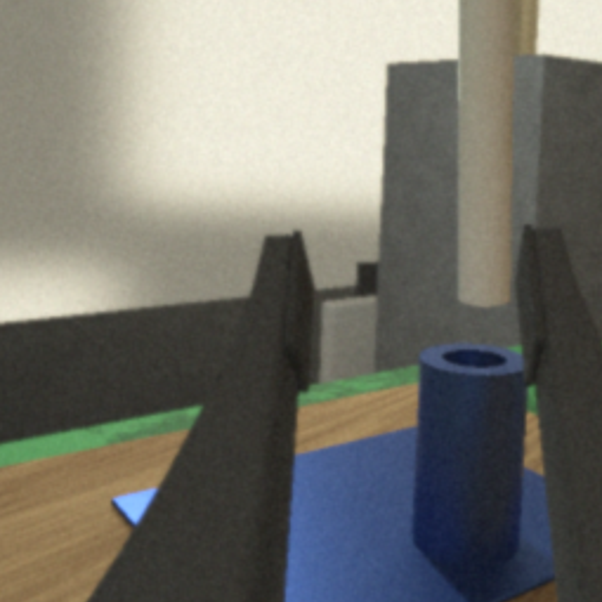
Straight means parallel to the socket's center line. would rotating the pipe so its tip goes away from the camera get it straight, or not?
no
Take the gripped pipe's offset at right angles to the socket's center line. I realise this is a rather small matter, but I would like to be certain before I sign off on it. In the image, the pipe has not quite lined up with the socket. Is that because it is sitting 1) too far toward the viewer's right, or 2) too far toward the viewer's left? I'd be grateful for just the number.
1
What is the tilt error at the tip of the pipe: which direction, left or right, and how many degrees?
Right, 3°
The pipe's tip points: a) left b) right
b
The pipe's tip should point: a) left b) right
a
